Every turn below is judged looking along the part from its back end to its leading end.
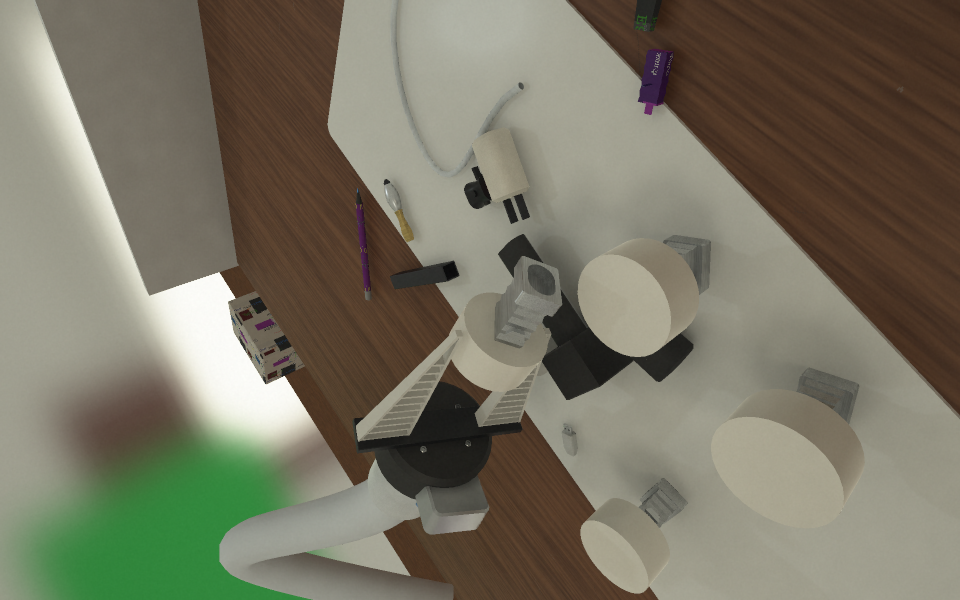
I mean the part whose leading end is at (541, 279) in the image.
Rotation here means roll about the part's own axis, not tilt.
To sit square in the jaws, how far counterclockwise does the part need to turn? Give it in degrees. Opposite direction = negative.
-21
